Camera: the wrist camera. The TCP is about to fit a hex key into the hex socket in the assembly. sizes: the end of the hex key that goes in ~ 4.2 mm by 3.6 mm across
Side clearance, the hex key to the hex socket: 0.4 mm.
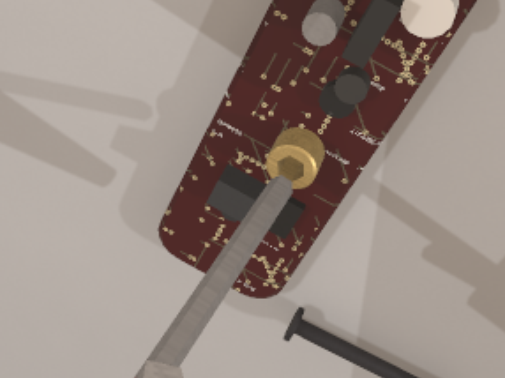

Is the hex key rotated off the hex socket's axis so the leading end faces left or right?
right
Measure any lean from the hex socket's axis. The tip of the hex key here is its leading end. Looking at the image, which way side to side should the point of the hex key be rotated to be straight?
Left
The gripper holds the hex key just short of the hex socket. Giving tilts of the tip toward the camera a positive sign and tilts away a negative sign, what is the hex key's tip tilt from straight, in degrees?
+2°
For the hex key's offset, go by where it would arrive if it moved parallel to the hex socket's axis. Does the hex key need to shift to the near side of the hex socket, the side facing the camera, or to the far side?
near
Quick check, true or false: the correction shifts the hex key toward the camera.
True
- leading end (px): (282, 185)
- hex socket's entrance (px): (290, 168)
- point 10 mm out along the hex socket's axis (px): (274, 202)
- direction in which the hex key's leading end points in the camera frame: [0.43, -0.59, 0.68]
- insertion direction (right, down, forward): [0.34, -0.61, 0.72]
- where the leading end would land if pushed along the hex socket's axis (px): (286, 177)
